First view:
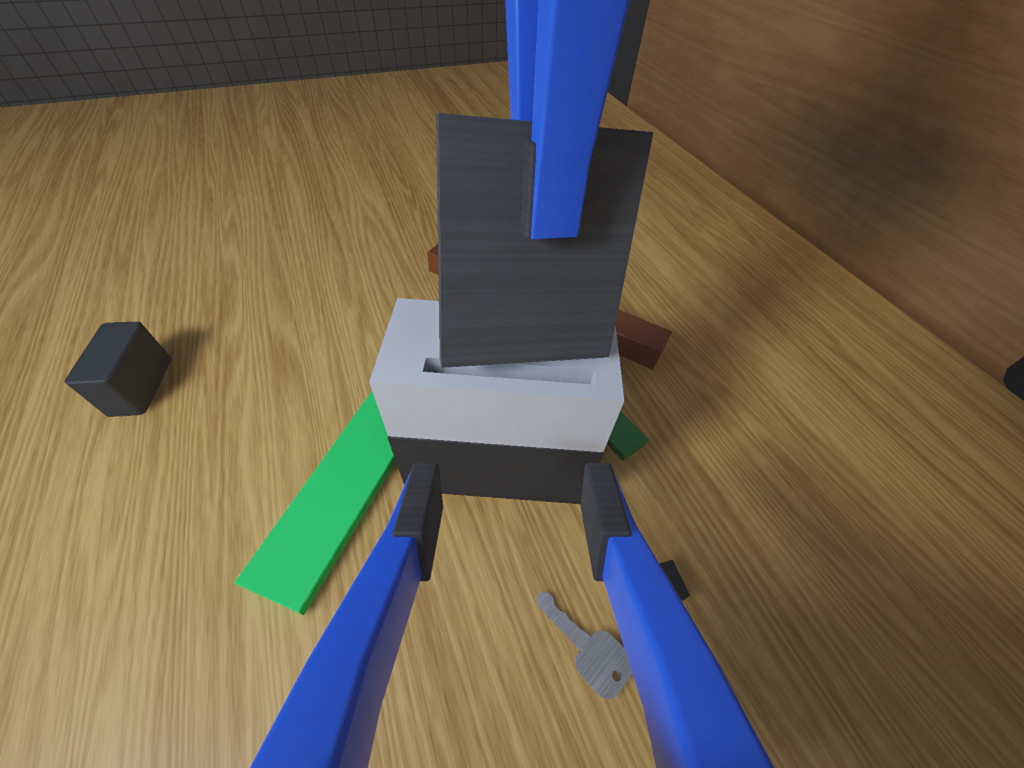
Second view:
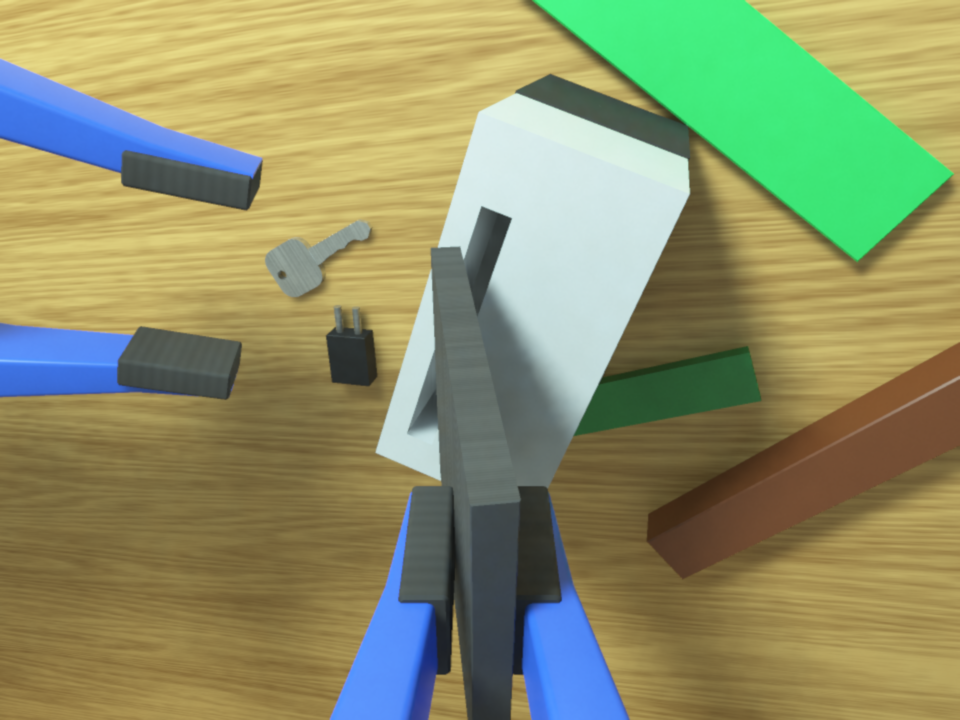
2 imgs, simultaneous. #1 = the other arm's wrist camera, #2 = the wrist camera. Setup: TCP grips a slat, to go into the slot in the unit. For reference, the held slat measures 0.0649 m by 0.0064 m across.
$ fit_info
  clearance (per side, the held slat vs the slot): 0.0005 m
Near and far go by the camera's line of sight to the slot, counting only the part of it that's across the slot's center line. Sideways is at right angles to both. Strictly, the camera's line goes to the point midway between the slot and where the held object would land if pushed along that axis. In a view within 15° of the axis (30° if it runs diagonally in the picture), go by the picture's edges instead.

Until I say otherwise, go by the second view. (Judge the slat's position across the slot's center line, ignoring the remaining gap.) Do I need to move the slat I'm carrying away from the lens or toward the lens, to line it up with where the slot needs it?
I need to move it toward the lens.
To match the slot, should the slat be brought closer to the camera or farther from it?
Closer
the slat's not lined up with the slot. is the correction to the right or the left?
to the left
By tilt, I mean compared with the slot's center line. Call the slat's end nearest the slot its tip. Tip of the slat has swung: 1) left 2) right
1
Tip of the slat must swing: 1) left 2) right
2
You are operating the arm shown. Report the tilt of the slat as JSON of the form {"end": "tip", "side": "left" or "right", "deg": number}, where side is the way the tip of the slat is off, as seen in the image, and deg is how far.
{"end": "tip", "side": "left", "deg": 22}
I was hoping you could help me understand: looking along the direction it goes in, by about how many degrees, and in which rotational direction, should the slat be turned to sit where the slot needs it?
18° clockwise
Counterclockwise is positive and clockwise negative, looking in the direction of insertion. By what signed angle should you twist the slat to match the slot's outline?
-18°
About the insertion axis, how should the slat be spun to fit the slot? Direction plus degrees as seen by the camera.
CW 18°
